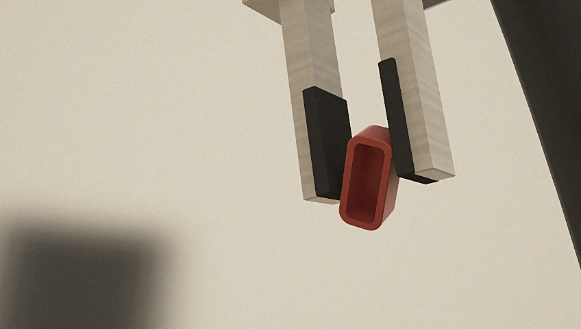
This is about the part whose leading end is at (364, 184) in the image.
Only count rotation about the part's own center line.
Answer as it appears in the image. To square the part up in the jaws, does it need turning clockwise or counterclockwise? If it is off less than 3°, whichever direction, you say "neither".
counterclockwise
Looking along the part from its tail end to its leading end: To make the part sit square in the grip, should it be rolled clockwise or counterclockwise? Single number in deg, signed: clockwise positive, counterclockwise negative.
29.4
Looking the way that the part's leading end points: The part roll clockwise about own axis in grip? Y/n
no
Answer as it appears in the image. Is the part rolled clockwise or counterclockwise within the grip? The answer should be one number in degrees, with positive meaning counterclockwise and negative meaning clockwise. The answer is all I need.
-29.4
